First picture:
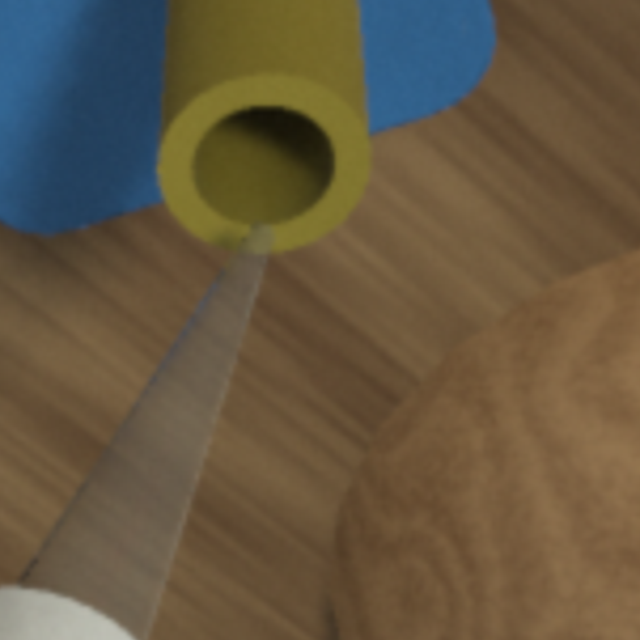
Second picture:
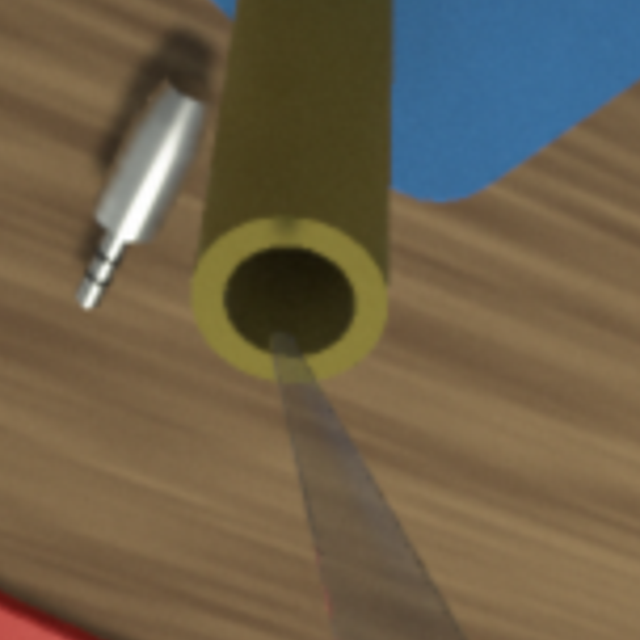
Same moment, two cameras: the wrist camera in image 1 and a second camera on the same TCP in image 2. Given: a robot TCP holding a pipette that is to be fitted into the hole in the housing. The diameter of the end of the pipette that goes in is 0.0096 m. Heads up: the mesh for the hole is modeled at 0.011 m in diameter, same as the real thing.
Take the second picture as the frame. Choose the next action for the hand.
Tilt the pipette's tail end 13 degrees to the left and 5 degrees further from the camera, pivoting on its tip. Move the pipette 1.1 mm further from the camera. Then push it straight in.

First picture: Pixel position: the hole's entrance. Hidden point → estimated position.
(263, 166)

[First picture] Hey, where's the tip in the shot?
(261, 234)

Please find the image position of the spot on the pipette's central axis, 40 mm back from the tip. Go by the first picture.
(103, 566)

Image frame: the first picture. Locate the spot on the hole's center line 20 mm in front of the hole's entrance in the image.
(264, 315)

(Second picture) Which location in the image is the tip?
(280, 341)

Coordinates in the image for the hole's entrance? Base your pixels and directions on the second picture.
(289, 302)

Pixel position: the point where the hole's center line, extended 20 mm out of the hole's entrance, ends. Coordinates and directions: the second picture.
(277, 444)

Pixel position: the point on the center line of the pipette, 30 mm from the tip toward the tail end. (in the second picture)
(363, 552)

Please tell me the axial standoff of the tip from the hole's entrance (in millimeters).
7.7 mm

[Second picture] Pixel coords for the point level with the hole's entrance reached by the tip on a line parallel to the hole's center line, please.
(285, 290)

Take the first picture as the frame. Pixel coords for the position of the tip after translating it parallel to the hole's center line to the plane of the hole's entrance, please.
(261, 180)
